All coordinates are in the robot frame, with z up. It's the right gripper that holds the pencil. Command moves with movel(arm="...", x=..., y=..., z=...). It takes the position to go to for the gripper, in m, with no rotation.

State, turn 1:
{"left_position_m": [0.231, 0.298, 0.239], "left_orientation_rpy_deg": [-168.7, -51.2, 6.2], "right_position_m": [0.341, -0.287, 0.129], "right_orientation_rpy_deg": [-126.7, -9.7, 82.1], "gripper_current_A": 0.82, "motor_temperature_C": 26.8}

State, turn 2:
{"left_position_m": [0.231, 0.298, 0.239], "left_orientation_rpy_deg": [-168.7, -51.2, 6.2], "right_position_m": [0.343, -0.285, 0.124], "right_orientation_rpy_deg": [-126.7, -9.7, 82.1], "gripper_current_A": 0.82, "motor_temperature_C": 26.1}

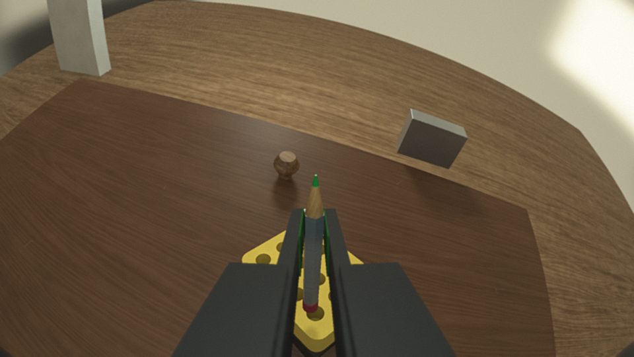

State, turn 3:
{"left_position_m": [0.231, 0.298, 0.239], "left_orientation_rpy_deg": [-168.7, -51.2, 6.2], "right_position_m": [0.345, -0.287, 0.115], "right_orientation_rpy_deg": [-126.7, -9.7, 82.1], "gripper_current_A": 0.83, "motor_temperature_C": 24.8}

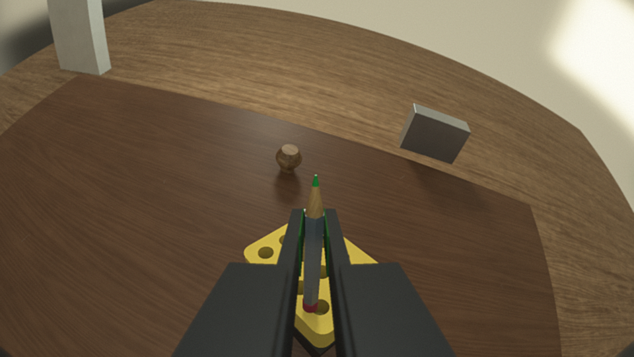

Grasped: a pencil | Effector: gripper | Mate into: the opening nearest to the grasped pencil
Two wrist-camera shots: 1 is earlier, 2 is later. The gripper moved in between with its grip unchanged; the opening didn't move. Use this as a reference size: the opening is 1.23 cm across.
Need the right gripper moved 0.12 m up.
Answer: movel(arm="right", x=0.345, y=-0.287, z=0.235)
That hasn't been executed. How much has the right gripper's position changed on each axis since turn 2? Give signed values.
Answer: [0.002, -0.002, -0.009]
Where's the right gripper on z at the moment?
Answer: 0.115 m
